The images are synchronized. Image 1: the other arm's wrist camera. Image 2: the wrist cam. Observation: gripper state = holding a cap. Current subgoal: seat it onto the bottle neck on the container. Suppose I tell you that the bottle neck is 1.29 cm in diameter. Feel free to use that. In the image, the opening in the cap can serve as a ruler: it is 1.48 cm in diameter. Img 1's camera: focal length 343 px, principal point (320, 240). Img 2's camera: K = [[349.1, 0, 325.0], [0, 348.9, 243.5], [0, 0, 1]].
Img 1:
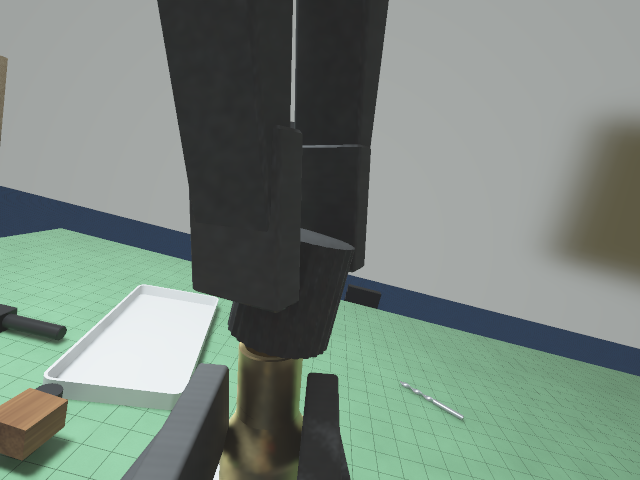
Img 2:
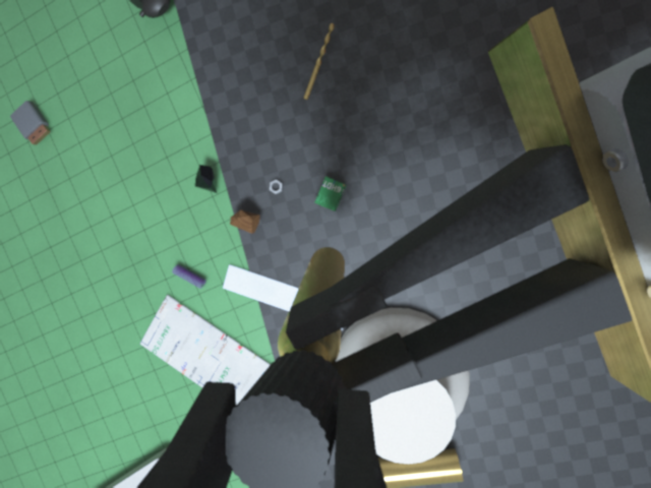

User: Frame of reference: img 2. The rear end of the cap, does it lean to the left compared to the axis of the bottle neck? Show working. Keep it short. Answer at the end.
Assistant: Leading end at (303, 391)
10 mm back along its center line: (290, 416)
If it were straight, that would be at (296, 423)
The difference has a component of 7.7 px to the left
At about 5.07 px/mm, that's 7.7 / 5.07 = 1.5 mm
Its rear end leans asin(1.5 / 10) = 9° that way, so its leading end points to the right
=> yes
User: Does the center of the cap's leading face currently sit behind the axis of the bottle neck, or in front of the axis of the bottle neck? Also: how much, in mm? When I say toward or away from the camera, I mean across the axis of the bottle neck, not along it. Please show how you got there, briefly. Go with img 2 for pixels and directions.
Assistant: Img 2: leading end at (303, 391), bottle neck at (298, 390)
Img 1: leading end at (278, 332), bottle neck at (271, 343)
Let g be the gap along the axis, d the offset away from img 2's camera, and s the offset to the right in img 2
s ≈ 1.2 mm
In img 2 it looks -0.1 mm out along the axis: 0.6 g + 0.8 d - 0.01 s = -0.1
In img 1 it looks 2.1 mm out along the axis: 0.89 g + 0.33 d - 0.32 s = 2.1
Solving: g = 3.9 mm, d = -3.1 mm
=> 3.1 mm in front
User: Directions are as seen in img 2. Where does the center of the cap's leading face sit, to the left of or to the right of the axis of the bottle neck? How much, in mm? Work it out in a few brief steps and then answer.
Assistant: Leading end at (303, 391), bottle neck at (298, 390)
Gap along the axis ≈ 3.9 mm
Pushed straight on, it lands at (305, 381)
Its miss has a component of 5.2 px to the right
Scale that way ≈ 4.22 px/mm
Offset = 5.2 / 4.22 = 1.2 mm
=> 1.2 mm right
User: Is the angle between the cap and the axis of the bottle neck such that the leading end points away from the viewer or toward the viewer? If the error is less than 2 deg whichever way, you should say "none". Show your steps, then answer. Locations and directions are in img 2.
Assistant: Leading end at (303, 391)
10 mm back along its center line: (290, 416)
If it were straight, that would be at (296, 423)
The difference has a component of 4.6 px toward the viewer
At about 4.32 px/mm, that's 4.6 / 4.32 = 1.1 mm
Its rear end leans asin(1.1 / 10) = 6° that way, so its leading end points away from the viewer
=> away
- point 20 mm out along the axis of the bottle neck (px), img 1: (277, 245)
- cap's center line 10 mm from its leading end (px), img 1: (291, 282)
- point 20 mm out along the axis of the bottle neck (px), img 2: (282, 459)
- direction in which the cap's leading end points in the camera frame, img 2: [0.20, -0.08, 0.98]
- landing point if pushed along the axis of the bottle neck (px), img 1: (277, 351)
